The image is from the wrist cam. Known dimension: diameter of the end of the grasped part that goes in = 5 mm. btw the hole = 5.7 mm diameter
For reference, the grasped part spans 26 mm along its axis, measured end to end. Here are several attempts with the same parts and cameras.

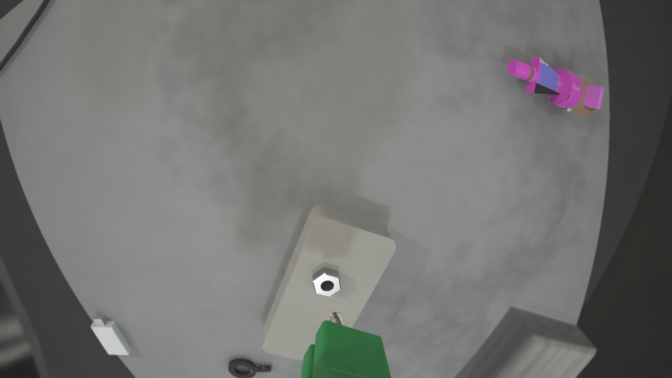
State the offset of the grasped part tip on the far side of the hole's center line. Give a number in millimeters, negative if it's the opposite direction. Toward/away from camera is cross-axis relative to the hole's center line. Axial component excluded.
0.8
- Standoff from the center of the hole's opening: 18.3 mm

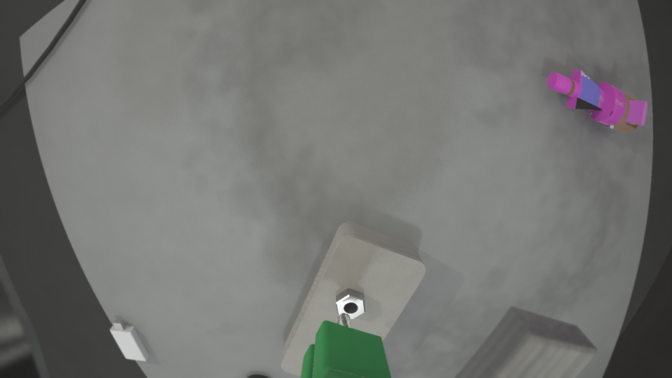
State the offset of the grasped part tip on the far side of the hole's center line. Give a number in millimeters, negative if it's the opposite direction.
-1.5
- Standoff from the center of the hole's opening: 7.6 mm

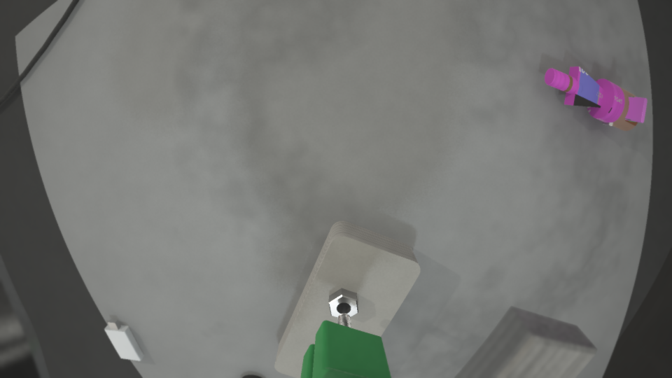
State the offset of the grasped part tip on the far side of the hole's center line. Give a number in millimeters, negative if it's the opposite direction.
0.0
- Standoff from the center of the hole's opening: 5.9 mm

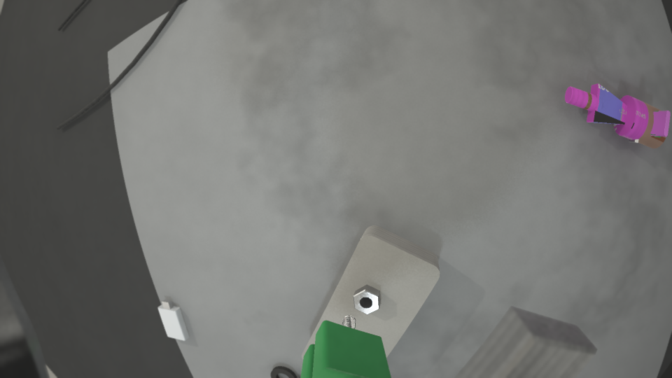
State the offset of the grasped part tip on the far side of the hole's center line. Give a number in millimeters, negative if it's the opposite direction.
-1.6
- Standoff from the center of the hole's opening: 18.9 mm

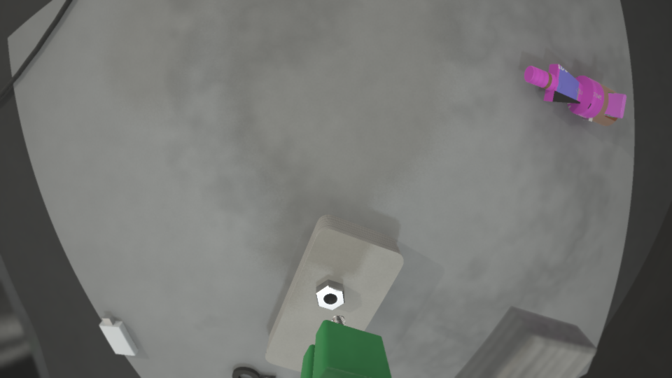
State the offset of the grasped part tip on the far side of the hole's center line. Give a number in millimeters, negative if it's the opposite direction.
1.0
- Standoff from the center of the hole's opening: 12.1 mm

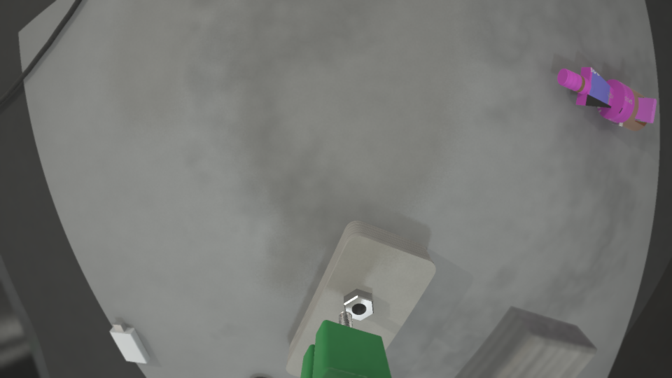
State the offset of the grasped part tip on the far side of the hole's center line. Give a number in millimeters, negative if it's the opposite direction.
-0.8
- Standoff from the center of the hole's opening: 4.4 mm

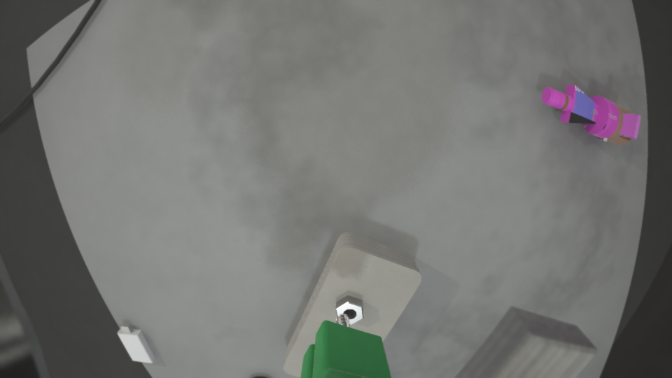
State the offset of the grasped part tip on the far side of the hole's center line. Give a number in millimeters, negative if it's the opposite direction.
-7.4
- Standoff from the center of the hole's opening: 11.8 mm

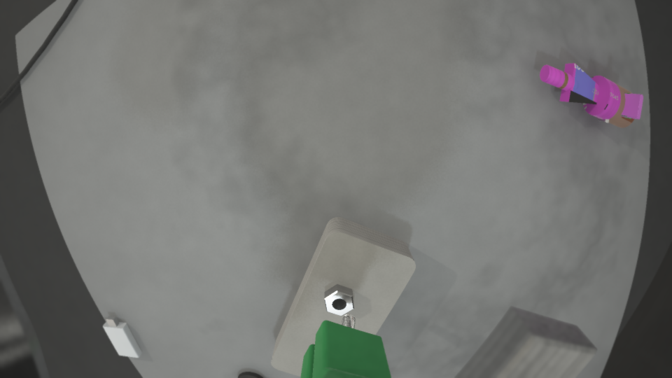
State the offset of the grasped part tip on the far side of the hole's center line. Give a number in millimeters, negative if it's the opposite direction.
1.6
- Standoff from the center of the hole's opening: 7.3 mm
